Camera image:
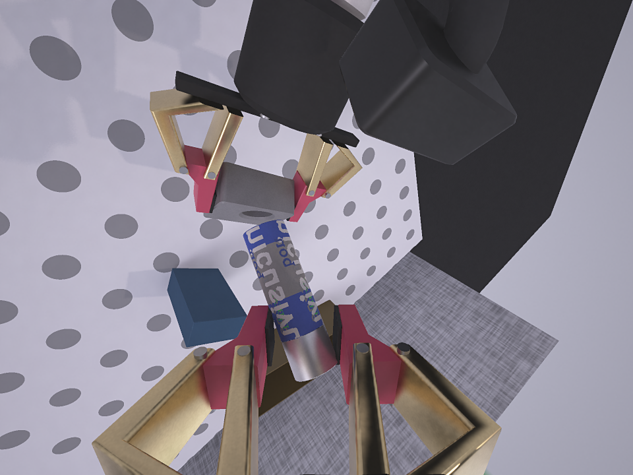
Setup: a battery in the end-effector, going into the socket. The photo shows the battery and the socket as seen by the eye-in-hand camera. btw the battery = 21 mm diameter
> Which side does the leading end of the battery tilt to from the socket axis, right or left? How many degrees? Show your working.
Leading end at (263, 228)
50 mm back along its center line: (300, 326)
If it were straight, that would be at (260, 335)
The difference has a component of 39.4 px right
At about 2.19 px/mm, that's 39.4 / 2.19 = 18.0 mm
Its tail end leans asin(18.0 / 50) = 21° that way, so its leading end points left
So: 21 degrees left
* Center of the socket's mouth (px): (257, 215)
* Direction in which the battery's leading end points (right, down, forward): [-0.37, -0.92, 0.15]
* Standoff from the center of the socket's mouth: 24.1 mm
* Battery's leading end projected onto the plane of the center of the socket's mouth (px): (264, 181)
